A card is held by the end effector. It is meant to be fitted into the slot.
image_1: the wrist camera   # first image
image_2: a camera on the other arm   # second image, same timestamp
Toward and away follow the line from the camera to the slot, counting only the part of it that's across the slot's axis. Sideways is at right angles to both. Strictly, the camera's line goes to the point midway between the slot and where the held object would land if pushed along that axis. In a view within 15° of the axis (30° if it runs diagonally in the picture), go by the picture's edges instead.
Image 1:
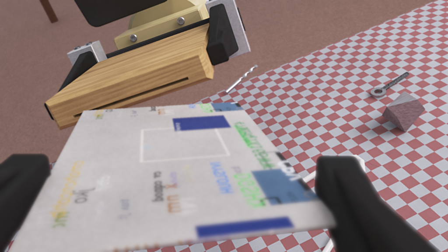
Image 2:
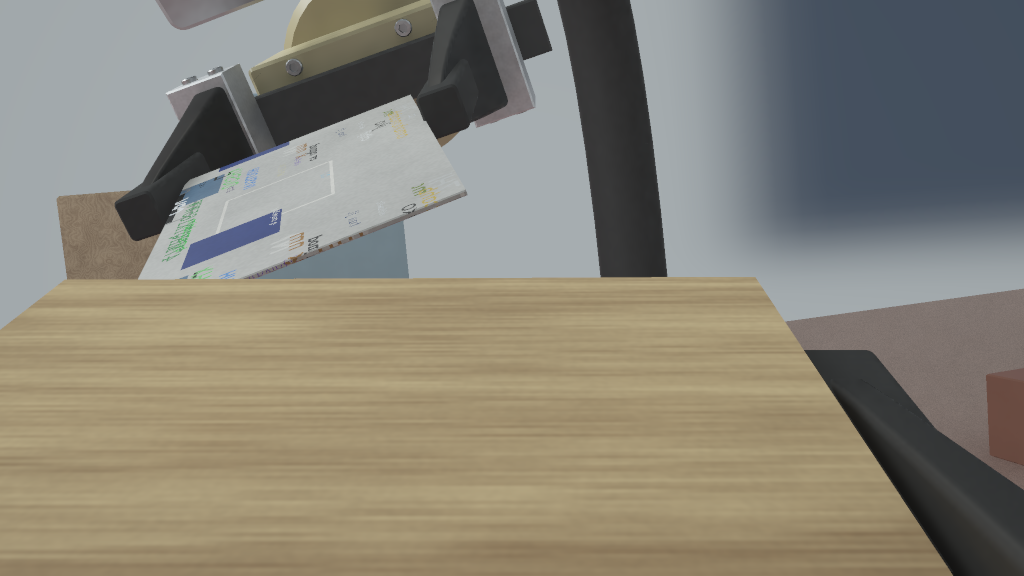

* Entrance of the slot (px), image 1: (129, 97)
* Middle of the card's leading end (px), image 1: (162, 107)
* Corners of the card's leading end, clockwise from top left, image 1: (87, 110), (233, 101), (233, 104), (88, 112)
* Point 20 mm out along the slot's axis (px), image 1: (118, 113)
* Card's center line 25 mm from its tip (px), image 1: (165, 128)
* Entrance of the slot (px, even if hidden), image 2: (412, 354)
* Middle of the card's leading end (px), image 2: (292, 261)
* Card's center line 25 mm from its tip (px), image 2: (295, 213)
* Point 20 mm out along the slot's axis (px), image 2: (428, 290)
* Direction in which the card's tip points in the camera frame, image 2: [0.19, 0.35, -0.92]
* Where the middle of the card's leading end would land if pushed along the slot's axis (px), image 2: (228, 355)
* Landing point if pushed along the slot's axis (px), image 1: (174, 82)
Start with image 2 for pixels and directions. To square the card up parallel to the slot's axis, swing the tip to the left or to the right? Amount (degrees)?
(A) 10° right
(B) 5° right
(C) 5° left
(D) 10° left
D
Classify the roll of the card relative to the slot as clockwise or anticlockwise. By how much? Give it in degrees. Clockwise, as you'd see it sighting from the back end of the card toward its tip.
Clockwise, 19°
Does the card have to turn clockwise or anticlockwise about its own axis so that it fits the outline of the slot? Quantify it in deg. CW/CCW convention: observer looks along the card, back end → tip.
Anticlockwise, 19°
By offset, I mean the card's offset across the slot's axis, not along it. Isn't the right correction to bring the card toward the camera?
Yes
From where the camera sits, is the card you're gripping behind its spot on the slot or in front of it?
Behind
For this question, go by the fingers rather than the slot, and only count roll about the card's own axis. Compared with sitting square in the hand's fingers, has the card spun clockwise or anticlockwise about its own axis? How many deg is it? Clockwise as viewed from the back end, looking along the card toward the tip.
0°
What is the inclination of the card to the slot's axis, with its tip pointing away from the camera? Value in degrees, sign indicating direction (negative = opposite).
-5
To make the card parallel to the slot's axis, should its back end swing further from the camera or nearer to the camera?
Nearer
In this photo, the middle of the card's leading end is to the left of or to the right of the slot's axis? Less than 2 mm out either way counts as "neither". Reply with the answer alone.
Left
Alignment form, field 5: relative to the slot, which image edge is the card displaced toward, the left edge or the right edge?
Left edge
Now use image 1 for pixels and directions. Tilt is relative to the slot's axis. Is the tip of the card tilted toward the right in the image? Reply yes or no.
no
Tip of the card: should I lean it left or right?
Right.
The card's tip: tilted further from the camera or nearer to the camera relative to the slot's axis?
Further
